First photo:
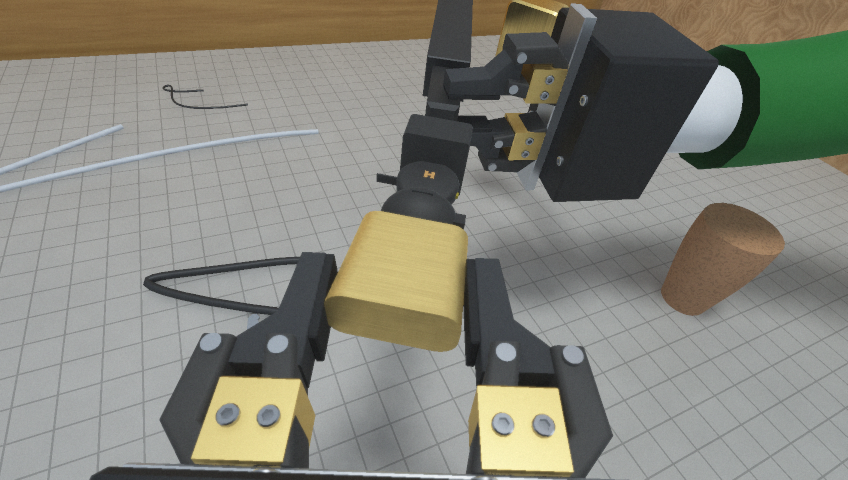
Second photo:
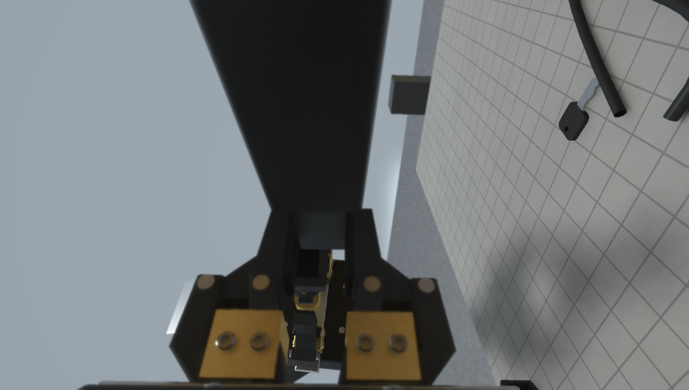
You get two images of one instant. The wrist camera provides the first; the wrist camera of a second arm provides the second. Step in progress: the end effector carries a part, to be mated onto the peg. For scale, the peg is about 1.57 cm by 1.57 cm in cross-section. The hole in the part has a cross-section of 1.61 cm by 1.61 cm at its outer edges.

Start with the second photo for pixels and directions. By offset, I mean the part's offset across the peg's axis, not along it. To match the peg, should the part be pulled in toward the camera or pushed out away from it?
Pulled in

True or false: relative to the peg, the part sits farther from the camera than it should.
True

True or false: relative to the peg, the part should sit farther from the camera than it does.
False

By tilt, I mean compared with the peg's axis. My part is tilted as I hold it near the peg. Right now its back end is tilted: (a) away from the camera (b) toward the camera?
a

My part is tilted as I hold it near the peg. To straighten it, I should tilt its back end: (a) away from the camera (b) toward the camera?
b

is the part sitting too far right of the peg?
no
